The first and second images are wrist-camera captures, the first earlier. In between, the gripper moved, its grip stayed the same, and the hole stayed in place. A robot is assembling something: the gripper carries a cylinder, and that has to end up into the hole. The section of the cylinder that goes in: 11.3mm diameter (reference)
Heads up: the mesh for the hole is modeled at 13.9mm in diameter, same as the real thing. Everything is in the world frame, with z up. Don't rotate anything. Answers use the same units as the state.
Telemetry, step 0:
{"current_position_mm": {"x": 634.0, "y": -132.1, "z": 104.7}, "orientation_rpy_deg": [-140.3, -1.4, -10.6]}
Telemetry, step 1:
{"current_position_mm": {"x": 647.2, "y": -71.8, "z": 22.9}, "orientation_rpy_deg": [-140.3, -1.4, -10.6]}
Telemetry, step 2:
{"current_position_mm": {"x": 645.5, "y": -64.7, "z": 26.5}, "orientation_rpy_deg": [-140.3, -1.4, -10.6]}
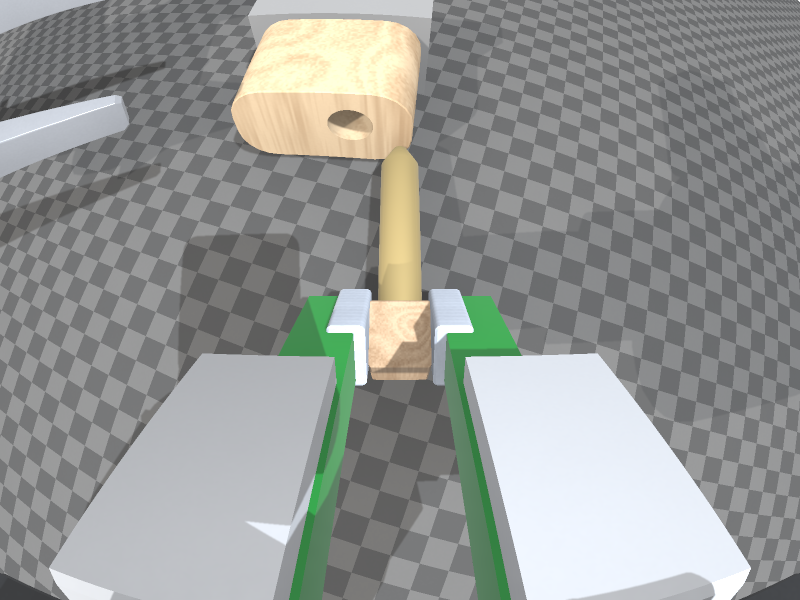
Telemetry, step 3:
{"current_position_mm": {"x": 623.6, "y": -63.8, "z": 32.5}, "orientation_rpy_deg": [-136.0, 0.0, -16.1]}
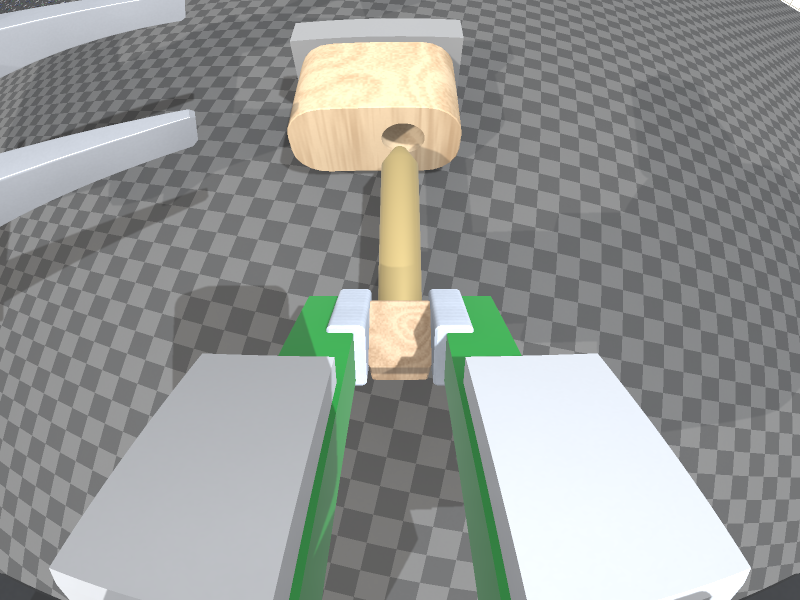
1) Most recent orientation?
[-136.0, 0.0, -16.1]
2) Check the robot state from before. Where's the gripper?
{"x": 623.6, "y": -63.8, "z": 32.5}
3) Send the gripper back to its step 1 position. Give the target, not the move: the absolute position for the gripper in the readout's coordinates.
{"x": 647.2, "y": -71.8, "z": 22.9}
